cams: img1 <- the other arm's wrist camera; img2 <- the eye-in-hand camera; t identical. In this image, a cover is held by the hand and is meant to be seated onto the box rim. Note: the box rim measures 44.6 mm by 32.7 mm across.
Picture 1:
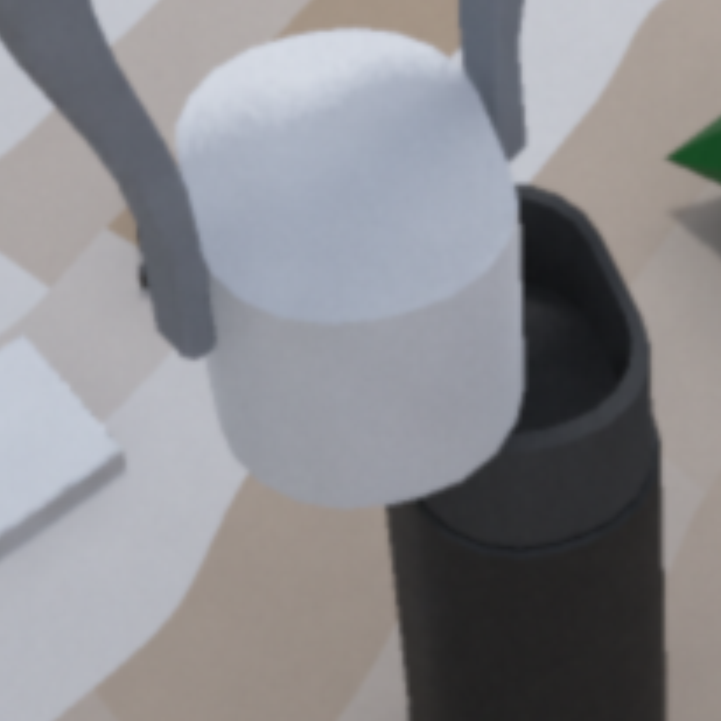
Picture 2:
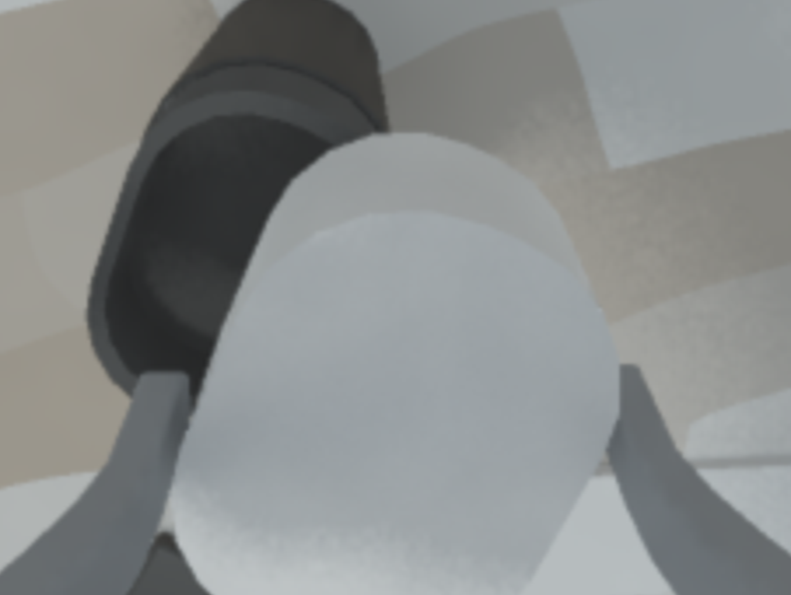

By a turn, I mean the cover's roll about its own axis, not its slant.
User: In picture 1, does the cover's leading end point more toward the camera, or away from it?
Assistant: away

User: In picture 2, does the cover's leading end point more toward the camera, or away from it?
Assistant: away

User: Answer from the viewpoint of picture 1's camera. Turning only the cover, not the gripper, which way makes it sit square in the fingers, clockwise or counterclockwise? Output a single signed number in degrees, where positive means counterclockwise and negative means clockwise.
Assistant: 24

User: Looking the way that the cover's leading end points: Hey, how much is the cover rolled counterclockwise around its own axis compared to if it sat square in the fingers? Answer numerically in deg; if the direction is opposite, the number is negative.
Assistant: -24

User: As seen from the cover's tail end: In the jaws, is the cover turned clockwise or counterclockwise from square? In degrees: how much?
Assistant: clockwise, 24°

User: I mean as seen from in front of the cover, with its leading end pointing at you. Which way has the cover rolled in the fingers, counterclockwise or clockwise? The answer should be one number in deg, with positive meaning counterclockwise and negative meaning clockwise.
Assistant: 24
